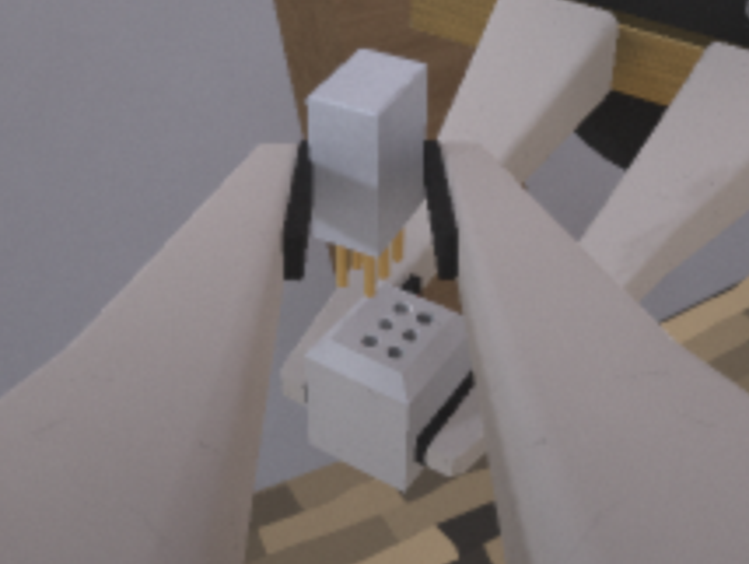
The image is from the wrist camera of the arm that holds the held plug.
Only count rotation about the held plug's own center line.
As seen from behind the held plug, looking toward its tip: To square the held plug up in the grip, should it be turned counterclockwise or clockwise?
Counterclockwise
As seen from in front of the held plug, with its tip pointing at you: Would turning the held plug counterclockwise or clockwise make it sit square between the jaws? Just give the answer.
Clockwise
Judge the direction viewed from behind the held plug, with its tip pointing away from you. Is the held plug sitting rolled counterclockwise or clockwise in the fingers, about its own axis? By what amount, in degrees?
28° clockwise
